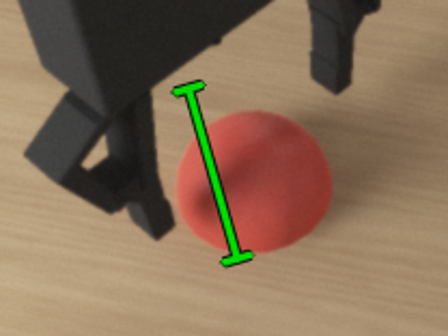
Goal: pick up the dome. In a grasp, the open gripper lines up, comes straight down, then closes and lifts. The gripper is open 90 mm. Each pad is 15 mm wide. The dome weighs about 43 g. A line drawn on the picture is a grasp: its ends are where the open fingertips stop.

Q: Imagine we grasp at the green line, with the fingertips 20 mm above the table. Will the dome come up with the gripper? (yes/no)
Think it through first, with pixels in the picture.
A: Open fingertips: (188, 88) and (237, 258)
Way in: clear.
The fingers overlap it by 11 mm from their tips.
They meet a corner or a slope.
That's too steep for friction to hold.
Answer: no
